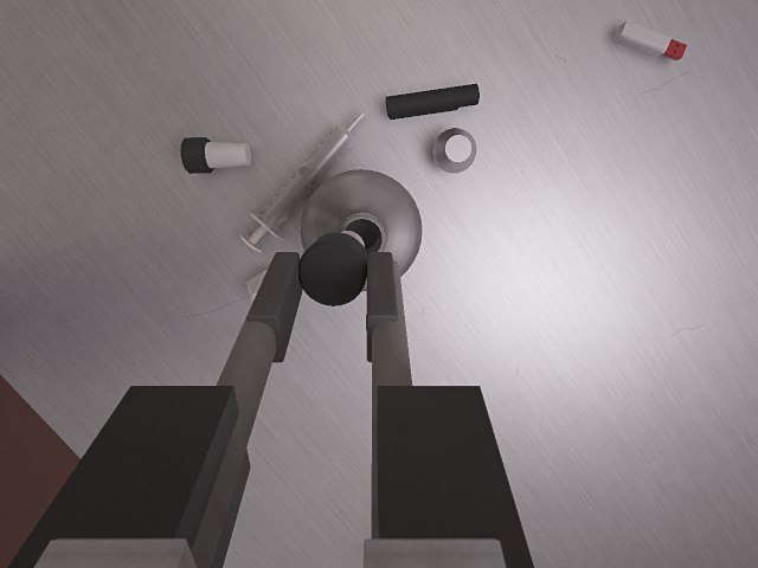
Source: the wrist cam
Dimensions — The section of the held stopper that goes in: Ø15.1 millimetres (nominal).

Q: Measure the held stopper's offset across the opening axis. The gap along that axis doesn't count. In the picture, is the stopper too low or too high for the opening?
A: It's too low in the picture.
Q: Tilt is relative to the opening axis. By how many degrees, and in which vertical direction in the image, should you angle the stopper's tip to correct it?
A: 7° down
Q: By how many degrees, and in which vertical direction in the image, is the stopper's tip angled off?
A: 7° up
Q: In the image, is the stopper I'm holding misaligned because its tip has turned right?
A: Yes
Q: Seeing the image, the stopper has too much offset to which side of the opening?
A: The left
